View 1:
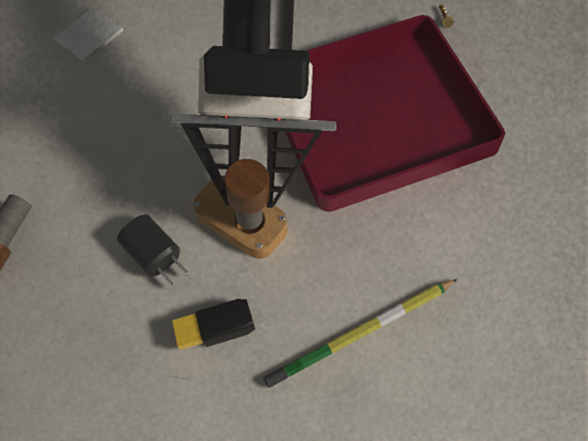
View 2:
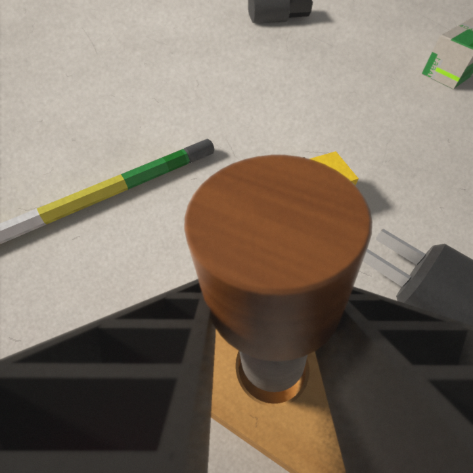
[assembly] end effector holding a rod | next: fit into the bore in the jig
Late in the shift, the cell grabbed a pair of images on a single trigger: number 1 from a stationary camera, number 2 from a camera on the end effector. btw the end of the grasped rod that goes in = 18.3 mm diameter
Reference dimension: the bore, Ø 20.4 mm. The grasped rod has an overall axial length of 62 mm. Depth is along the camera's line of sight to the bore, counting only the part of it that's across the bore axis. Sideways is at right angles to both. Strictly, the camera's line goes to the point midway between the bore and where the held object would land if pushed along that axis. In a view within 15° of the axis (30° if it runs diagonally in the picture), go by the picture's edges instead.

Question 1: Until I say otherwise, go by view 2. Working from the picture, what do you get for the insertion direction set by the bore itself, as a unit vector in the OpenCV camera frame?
[-0.02, 0.57, 0.82]
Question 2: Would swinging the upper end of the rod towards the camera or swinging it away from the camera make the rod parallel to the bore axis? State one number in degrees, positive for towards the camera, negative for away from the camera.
2
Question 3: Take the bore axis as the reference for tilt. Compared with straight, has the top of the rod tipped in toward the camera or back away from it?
It has tipped 2 degrees back away from the camera.
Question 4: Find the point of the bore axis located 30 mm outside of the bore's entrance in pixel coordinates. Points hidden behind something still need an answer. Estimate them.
x=286, y=332
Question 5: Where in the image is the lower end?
x=272, y=358
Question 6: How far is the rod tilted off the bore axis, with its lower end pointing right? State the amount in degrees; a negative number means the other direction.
7
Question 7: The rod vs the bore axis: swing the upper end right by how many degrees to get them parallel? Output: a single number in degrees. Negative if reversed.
7
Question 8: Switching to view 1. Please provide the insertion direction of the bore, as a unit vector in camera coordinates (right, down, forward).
[0.05, 0.46, 0.88]
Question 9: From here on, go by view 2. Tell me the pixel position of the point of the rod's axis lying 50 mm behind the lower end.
x=274, y=258
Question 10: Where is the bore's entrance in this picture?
x=272, y=366
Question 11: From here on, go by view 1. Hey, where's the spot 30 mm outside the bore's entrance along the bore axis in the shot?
x=245, y=199
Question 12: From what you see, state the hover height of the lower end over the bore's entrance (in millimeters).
5.7 mm
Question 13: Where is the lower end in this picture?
x=249, y=217
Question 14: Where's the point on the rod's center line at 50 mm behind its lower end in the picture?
x=247, y=186
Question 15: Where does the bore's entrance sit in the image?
x=250, y=220
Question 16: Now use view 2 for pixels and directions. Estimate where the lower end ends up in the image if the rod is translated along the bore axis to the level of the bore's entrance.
x=270, y=363
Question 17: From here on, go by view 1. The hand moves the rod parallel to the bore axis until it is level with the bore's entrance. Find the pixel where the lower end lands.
x=250, y=221
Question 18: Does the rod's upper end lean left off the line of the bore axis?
No
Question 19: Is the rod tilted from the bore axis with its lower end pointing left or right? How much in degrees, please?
Left, 4°
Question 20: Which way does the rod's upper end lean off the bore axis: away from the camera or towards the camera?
Towards
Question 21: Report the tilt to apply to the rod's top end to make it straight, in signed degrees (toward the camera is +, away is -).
-6°
